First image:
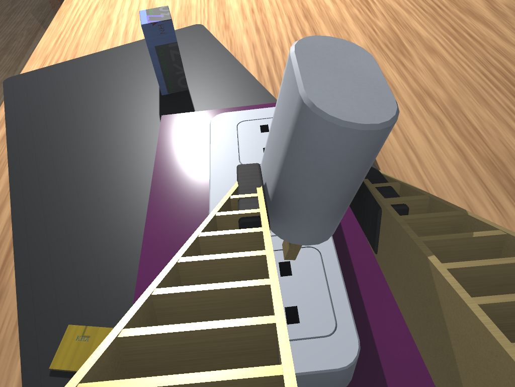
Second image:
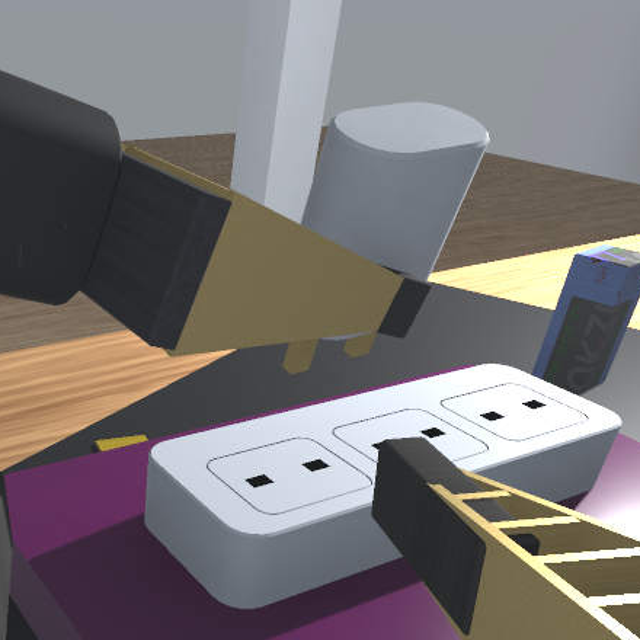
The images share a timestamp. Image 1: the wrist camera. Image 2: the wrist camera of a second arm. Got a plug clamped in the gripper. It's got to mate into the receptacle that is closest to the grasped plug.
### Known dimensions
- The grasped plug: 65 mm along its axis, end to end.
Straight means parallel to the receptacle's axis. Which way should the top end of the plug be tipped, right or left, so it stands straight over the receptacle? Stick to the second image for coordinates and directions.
It should be tipped left.
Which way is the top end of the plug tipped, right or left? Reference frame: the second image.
It's tipped right.
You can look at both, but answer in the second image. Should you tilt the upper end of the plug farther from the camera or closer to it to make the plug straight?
farther
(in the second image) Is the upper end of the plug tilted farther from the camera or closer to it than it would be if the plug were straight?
closer
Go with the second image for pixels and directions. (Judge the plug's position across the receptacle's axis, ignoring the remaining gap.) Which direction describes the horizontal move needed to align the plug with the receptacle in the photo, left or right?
Left
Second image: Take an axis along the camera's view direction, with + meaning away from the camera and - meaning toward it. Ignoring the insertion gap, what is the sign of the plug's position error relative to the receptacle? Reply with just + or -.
+
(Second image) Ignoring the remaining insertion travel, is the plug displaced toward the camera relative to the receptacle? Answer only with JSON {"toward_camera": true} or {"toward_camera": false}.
{"toward_camera": false}
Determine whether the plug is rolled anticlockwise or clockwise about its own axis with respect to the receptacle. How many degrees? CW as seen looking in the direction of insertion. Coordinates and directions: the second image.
0.0 degrees
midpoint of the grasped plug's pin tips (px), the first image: [284, 227]
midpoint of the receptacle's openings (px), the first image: [288, 290]
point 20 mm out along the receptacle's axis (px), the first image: [287, 265]
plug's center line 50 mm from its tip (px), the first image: [324, 122]
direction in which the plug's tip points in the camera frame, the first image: [-0.17, 0.64, 0.75]
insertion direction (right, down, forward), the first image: [0.08, 0.68, 0.73]
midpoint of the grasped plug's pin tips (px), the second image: [325, 361]
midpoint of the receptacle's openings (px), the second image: [288, 473]
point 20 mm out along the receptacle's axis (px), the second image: [298, 415]
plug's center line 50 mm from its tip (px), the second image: [387, 191]
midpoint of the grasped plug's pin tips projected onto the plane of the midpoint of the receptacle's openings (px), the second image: [304, 468]
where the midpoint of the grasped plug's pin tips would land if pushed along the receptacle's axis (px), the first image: [286, 277]
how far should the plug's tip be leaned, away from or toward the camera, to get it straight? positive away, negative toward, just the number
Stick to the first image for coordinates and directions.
-1.9°
